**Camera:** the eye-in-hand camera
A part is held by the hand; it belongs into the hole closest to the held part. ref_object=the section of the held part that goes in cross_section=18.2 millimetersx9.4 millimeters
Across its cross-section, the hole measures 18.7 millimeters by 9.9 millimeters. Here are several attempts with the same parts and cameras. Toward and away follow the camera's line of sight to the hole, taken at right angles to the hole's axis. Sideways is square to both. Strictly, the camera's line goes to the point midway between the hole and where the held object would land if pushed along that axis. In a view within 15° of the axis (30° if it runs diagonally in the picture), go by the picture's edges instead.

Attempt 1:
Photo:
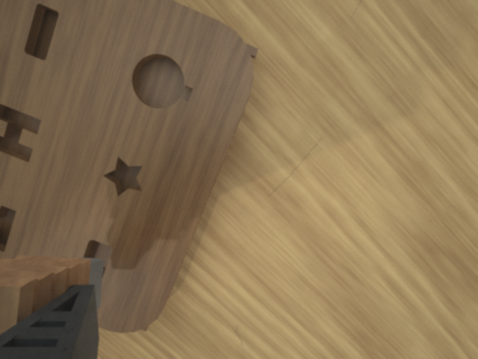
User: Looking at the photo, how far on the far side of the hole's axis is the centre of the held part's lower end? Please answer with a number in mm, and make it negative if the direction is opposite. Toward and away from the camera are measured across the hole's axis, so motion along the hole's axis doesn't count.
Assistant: -1.9
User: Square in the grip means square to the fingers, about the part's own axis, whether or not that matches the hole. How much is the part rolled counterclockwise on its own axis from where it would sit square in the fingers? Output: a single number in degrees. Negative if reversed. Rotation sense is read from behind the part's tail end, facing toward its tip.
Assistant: -3

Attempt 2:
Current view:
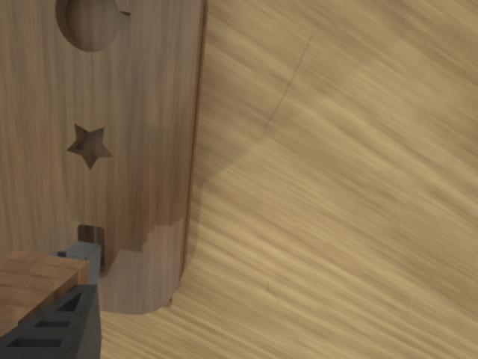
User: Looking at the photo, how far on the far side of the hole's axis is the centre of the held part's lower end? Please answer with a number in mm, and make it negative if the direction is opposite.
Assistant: 4.2
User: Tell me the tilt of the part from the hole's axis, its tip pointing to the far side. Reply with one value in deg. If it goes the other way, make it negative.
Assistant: 7
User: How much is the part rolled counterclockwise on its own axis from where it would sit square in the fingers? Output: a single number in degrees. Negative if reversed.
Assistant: -9

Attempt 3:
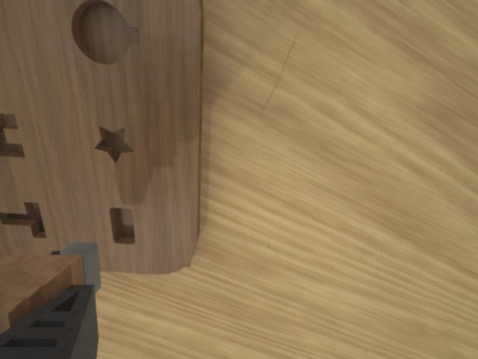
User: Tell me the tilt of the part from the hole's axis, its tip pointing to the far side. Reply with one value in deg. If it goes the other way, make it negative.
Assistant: 13
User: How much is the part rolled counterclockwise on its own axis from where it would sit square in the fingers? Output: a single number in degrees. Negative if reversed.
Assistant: 0

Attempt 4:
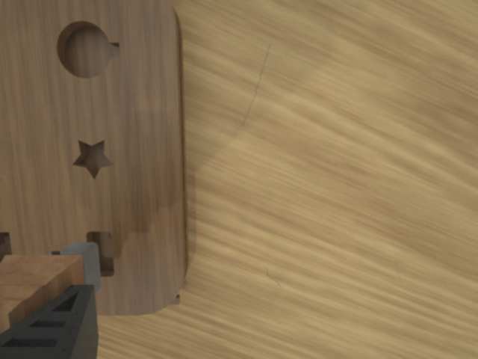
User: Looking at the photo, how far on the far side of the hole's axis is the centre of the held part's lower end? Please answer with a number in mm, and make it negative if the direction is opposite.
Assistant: 0.0
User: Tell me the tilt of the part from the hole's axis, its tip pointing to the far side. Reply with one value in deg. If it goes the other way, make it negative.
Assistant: 0
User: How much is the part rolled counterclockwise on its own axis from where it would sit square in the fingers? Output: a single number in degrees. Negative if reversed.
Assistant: 0
